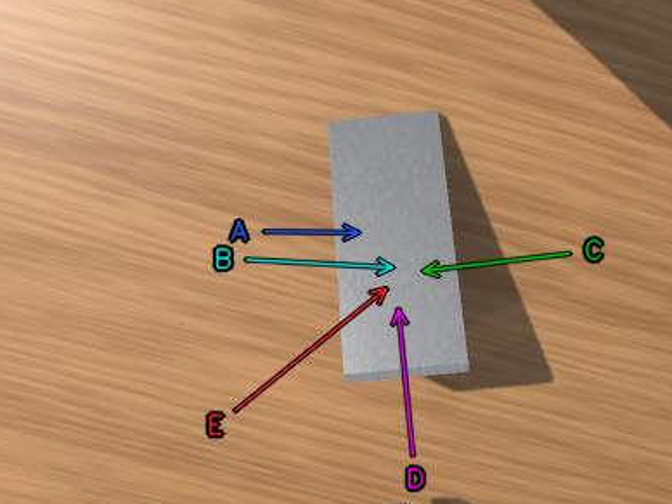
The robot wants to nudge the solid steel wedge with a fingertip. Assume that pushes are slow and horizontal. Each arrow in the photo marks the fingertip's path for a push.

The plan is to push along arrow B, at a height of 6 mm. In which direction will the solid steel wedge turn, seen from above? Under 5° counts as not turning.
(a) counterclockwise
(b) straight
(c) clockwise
b
